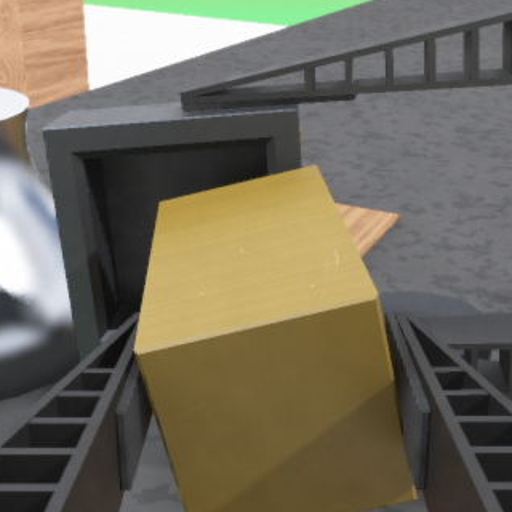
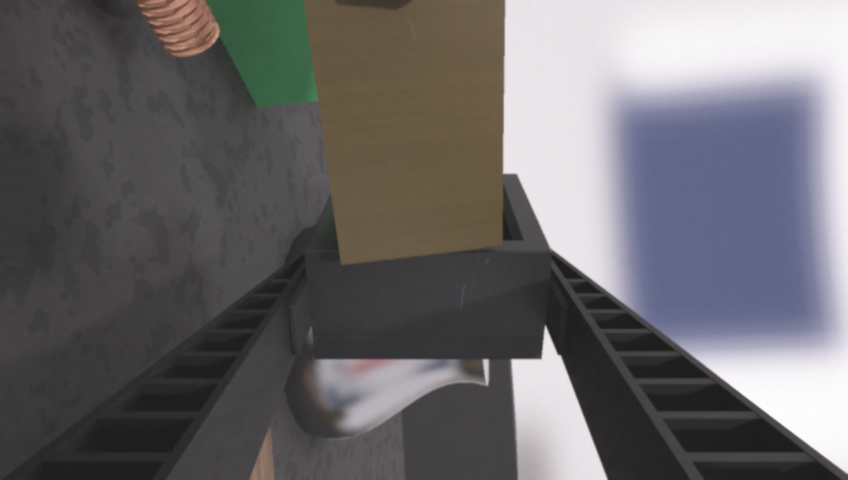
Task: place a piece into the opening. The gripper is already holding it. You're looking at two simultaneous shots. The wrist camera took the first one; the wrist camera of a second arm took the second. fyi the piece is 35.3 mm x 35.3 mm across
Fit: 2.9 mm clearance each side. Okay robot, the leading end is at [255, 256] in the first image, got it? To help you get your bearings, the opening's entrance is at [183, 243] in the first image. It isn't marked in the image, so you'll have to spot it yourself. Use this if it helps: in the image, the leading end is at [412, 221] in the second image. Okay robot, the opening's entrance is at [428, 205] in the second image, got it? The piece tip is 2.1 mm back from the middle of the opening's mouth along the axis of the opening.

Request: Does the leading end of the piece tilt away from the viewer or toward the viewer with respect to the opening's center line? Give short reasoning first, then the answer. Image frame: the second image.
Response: If it were straight, the piece would be seen about 67° from end-on
It's seen about 64° from end-on
Its back end leans 67 - 64 = 3° toward the viewer, so its leading end points away from the viewer
=> away
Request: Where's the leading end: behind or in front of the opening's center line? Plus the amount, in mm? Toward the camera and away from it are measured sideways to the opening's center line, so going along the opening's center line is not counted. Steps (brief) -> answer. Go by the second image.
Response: The second image: leading end at [412, 221], opening at [428, 205]
The first image: leading end at [255, 256], opening at [183, 243]
Let g be the gap along the axis, d the offset away from the second image's camera, and s the offset to the right in the second image
s ≈ -4.0 mm
In the second image it looks -3.9 mm out along the axis: 0.93 g + 0.36 d = -3.9
In the first image it looks 16.4 mm across the axis (right is positive): -0.9 d - 0.43 s = 16.4
Solving: g = 2.1 mm, d = -16.3 mm
=> in front, 16.3 mm
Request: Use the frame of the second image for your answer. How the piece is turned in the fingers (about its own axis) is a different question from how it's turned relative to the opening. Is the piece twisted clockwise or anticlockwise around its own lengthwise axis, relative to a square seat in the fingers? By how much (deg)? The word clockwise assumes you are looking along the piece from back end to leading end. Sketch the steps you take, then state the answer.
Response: Across its leading end, its midline runs from [342, 229] to [481, 214]
Square in the fingers, that would run from [343, 222] to [483, 220]
So it's rolled about 12° anticlockwise
=> anticlockwise, 12 deg
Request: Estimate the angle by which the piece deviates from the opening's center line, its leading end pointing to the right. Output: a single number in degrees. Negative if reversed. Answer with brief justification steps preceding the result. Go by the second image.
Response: Leading end at [412, 221]
30 mm back along its center line: [404, 99]
If it were straight, that would be at [411, 97]
The difference has a component of 6.9 px to the left
At about 4.53 px/mm, that's 6.9 / 4.53 = 1.5 mm
Its back end leans asin(1.5 / 30) = 3° that way, so its leading end points to the right
=> 3
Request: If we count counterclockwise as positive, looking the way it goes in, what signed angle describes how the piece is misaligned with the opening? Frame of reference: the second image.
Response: 8°
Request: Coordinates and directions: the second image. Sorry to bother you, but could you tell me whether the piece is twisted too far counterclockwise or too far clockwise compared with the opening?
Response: Counterclockwise
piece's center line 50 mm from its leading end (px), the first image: [269, 347]
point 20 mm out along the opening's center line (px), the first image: [174, 268]
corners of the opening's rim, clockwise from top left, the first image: [81, 160], [265, 146], [279, 321], [106, 333]
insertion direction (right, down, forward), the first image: [0.01, -0.35, 0.94]
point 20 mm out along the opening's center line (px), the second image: [428, 132]
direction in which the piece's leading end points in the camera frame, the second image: [0.05, 0.88, 0.47]
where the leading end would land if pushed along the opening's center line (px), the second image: [413, 229]
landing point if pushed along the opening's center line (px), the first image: [255, 254]
